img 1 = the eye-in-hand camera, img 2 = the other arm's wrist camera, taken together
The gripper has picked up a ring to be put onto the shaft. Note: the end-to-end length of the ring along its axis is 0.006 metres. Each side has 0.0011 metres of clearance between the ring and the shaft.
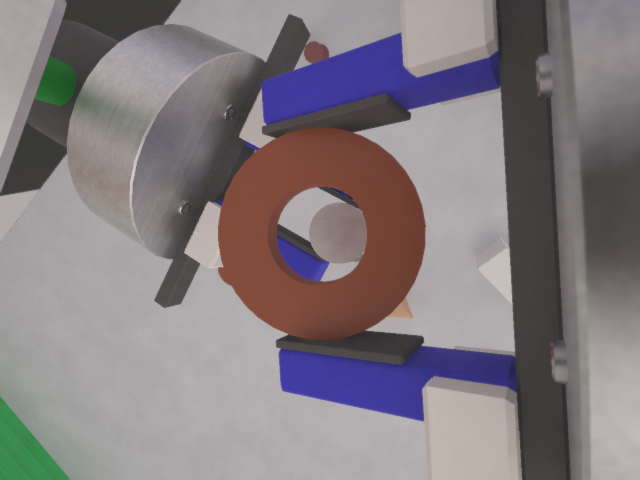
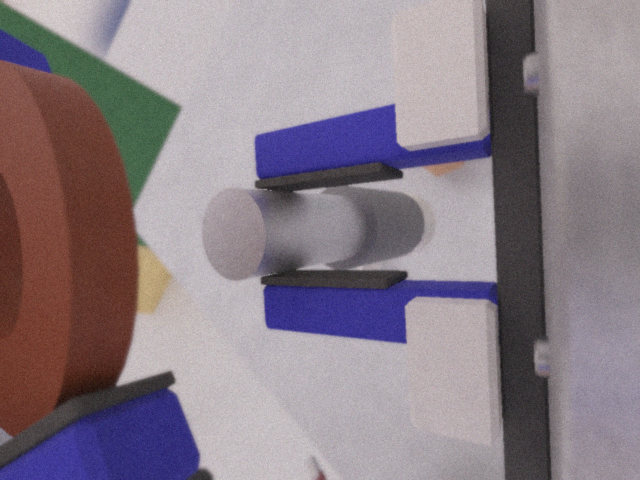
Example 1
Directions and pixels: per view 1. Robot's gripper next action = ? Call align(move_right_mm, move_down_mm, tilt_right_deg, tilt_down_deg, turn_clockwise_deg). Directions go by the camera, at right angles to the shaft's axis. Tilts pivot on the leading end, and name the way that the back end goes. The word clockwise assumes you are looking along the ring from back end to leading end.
align(-0.7, 0.0, 0, 0, 0)

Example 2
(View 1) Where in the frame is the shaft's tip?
[338, 233]

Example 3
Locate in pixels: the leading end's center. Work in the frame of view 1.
[321, 234]

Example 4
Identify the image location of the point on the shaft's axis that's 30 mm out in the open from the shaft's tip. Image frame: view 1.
[317, 234]

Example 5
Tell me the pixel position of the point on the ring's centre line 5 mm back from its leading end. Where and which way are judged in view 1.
[316, 234]

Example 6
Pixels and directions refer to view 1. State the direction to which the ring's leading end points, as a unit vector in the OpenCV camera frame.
[0.21, -0.03, 0.98]

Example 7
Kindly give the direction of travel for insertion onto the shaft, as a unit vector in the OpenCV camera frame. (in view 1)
[0.20, -0.03, 0.98]

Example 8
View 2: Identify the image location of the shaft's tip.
[231, 234]

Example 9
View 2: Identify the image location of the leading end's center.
[51, 248]

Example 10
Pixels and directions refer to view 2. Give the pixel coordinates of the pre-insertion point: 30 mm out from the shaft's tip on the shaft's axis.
[43, 246]

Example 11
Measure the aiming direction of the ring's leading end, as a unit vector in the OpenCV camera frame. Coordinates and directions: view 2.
[0.57, -0.06, 0.82]

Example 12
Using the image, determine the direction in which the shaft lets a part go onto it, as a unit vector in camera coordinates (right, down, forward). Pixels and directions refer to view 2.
[0.58, -0.06, 0.82]

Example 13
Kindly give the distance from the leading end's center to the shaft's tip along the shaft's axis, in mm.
29.0

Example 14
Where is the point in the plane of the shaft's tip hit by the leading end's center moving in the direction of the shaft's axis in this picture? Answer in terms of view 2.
[229, 236]

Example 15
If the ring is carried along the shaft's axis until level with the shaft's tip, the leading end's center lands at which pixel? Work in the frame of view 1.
[341, 233]
